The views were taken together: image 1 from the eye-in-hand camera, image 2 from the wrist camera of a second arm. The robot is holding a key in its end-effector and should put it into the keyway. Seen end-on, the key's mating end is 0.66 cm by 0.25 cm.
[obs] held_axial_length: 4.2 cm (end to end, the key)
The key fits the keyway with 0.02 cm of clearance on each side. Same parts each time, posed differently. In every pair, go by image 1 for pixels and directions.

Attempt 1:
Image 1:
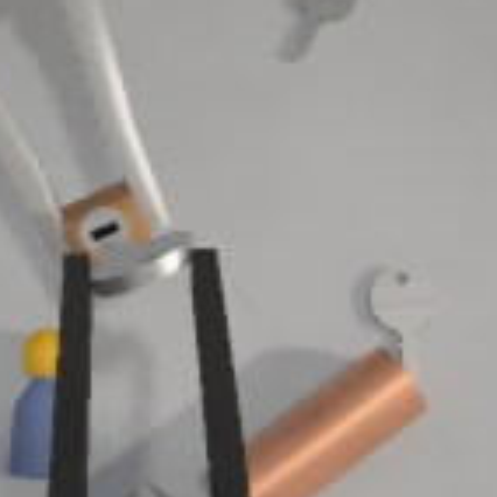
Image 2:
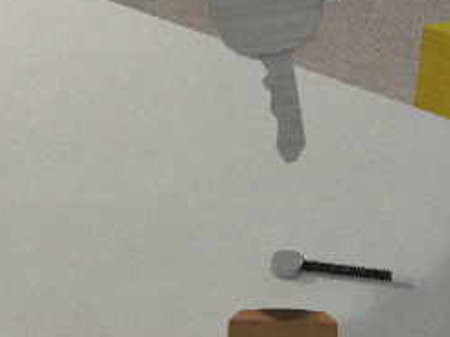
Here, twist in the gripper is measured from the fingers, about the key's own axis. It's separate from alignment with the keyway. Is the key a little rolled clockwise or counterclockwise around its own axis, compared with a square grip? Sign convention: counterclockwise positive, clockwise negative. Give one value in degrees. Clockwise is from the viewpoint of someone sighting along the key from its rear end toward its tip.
21
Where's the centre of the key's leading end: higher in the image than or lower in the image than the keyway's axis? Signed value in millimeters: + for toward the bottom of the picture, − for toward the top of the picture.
-2.2
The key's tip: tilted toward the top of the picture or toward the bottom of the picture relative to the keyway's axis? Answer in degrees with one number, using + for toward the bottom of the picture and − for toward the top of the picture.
7
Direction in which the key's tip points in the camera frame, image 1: [-0.17, -0.17, 0.97]

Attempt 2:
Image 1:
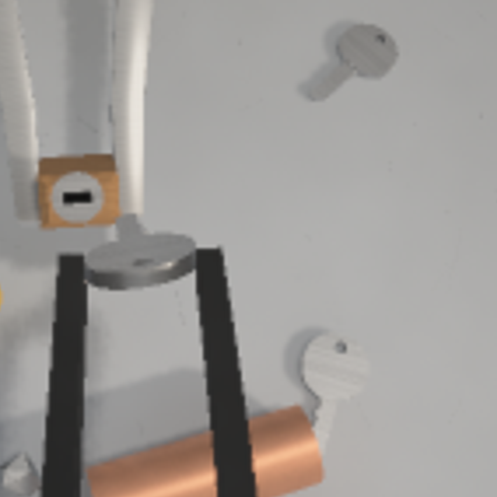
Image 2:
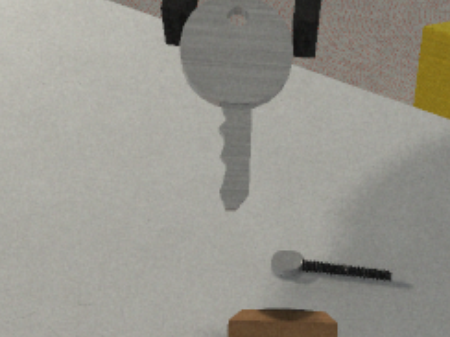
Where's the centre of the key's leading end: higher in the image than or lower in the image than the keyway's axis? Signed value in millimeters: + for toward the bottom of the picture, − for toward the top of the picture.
0.5
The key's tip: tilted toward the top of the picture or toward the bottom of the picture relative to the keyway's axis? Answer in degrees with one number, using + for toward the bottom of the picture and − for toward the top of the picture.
-1
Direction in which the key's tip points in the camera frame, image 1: [-0.01, -0.35, 0.94]

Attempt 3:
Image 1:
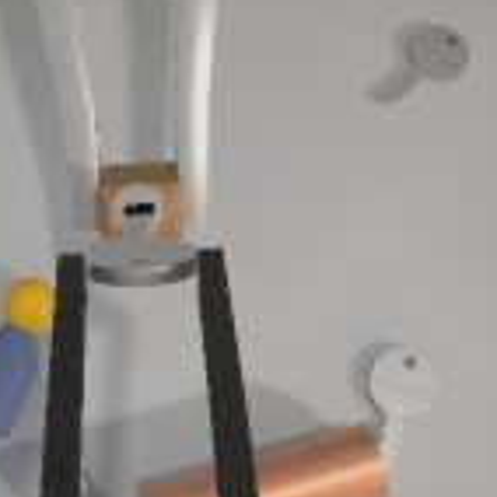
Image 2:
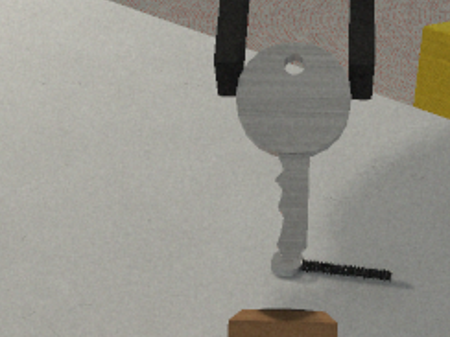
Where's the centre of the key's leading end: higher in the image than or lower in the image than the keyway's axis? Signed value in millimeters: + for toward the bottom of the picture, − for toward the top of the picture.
0.1
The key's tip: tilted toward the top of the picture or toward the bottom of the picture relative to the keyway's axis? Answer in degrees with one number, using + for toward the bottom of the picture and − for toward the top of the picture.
0
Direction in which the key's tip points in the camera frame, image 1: [0.06, -0.34, 0.94]

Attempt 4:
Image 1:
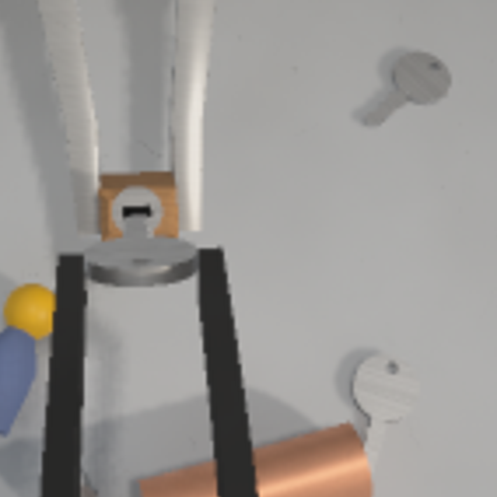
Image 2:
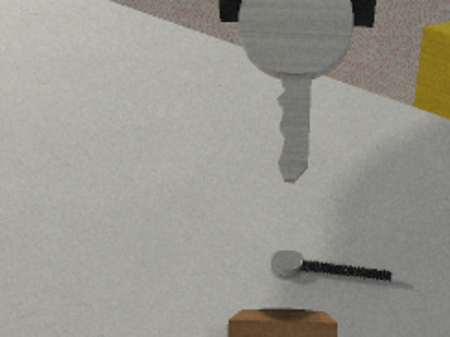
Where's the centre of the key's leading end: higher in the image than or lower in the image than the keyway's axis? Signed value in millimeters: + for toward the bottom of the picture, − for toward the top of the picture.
-2.8
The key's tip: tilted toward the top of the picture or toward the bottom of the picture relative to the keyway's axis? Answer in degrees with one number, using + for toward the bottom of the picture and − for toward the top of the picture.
-3
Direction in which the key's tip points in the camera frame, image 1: [0.06, -0.34, 0.94]

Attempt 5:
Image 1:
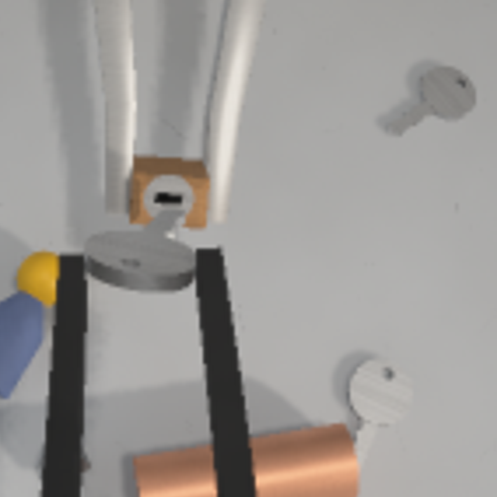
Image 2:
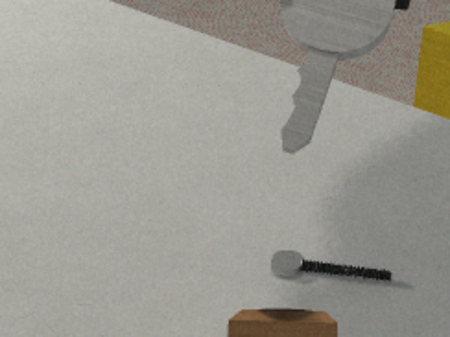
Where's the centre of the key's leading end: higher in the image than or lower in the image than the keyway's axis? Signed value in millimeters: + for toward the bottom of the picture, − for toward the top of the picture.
-3.4
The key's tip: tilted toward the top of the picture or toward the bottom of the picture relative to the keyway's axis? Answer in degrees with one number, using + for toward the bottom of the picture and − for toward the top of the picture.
-3
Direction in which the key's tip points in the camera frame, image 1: [0.34, -0.38, 0.86]

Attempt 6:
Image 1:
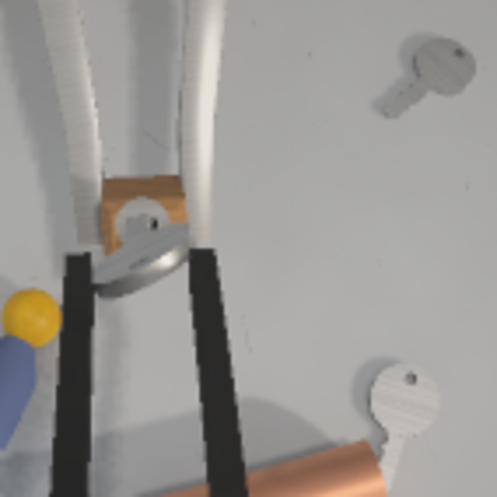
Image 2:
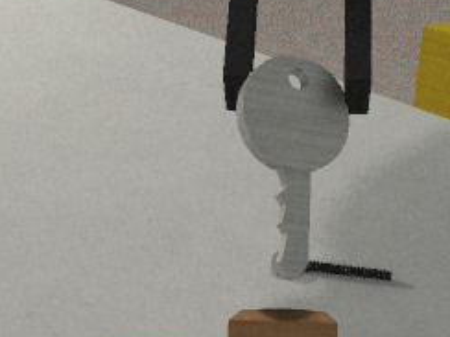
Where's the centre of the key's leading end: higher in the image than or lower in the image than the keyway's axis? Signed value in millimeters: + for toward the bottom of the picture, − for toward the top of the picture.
-2.6
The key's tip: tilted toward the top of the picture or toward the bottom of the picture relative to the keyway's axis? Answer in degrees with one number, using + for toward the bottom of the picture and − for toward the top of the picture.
0
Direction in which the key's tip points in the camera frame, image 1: [0.06, -0.34, 0.94]
